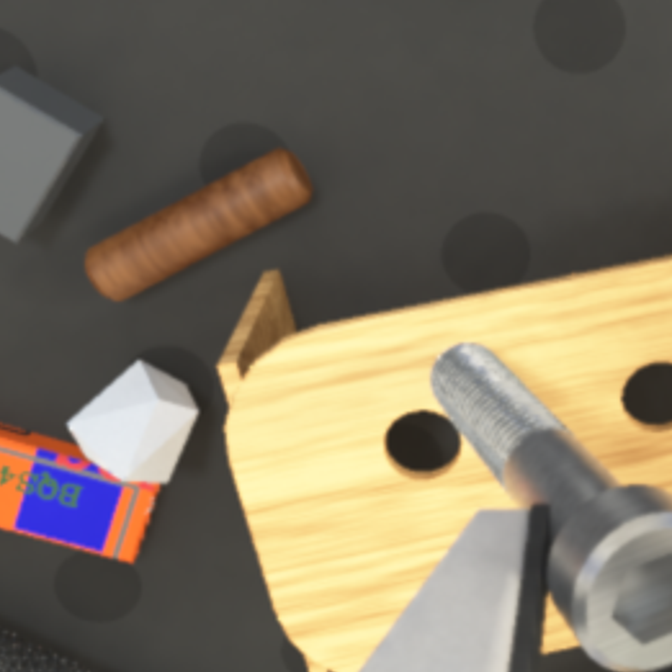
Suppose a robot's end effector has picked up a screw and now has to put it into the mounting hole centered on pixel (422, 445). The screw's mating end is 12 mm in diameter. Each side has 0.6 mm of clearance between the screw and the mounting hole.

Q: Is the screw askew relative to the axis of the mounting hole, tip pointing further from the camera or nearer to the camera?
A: further
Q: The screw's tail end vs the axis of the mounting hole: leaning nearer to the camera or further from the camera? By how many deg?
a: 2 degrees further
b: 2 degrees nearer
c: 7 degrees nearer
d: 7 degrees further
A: c
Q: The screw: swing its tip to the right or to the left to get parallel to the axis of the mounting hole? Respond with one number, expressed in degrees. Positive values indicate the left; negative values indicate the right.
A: -16
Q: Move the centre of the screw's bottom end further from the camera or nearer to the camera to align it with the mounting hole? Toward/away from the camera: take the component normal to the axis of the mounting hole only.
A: further
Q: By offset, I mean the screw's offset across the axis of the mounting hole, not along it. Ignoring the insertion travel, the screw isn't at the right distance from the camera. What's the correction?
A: Move it farther from the camera.
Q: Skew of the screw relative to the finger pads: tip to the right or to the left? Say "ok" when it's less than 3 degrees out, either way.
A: left
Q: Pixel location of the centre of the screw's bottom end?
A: (464, 375)
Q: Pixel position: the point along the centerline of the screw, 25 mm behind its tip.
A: (509, 428)
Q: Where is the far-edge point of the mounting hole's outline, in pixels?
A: (420, 480)
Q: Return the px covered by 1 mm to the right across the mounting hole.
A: 6.0
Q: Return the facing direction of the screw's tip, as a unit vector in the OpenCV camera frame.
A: [-0.38, -0.20, 0.90]
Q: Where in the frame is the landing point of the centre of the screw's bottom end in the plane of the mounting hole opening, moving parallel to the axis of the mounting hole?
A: (464, 362)
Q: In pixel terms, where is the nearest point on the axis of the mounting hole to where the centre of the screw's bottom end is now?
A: (421, 459)
